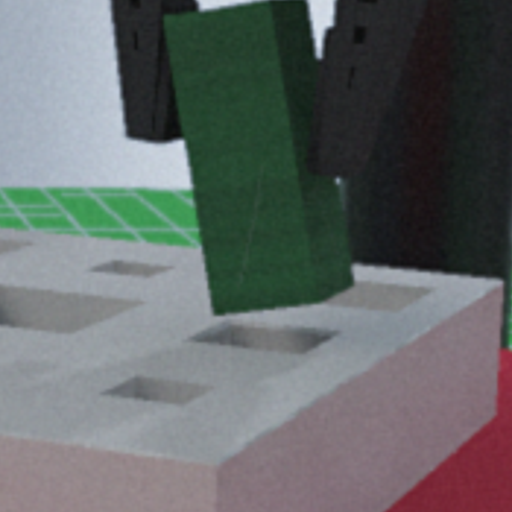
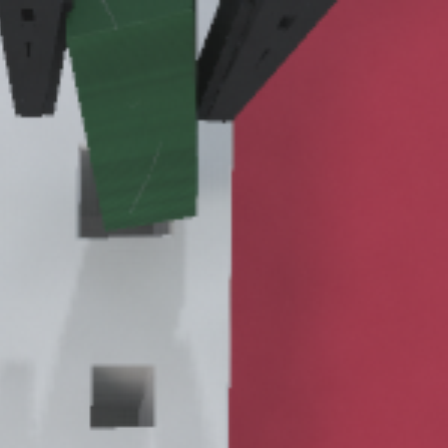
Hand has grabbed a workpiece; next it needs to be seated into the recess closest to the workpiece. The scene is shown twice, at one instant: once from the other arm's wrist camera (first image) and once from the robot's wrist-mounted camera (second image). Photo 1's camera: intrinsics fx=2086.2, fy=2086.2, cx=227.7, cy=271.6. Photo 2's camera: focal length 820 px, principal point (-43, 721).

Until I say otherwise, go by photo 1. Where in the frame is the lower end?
(285, 301)
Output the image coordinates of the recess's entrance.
(264, 335)
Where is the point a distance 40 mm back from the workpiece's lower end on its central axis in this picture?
(239, 22)
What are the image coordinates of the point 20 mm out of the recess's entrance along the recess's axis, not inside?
(270, 199)
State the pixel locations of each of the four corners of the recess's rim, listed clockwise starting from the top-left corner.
(190, 339), (232, 319), (337, 331), (299, 353)
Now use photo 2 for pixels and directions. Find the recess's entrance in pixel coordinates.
(125, 189)
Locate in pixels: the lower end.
(151, 180)
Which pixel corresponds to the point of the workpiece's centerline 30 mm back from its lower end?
(137, 43)
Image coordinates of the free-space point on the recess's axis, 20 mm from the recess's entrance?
(142, 107)
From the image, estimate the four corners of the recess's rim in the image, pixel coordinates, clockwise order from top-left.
(81, 146), (172, 143), (170, 232), (80, 235)
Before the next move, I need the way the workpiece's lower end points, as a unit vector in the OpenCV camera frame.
[0.29, 0.02, 0.96]
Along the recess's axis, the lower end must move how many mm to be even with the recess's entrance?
5.9 mm
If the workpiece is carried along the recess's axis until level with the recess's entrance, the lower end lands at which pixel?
(146, 201)
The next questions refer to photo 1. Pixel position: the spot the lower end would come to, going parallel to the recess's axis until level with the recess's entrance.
(283, 341)
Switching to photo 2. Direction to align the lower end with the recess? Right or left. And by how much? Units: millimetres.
left, 4.1 mm
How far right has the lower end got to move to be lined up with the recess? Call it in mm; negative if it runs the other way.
-4.1
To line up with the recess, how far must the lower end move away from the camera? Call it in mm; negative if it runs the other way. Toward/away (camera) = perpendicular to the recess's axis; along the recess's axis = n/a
1.6
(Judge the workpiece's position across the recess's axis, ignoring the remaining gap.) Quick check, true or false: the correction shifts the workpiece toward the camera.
False
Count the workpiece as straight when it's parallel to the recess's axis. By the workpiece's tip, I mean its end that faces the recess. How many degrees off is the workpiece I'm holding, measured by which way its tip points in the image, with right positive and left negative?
12°
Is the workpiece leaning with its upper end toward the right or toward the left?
Its upper end is leaning toward the left.
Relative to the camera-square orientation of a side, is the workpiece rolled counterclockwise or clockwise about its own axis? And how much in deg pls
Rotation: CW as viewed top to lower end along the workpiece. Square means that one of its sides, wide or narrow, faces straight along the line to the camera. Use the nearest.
clockwise, 6°
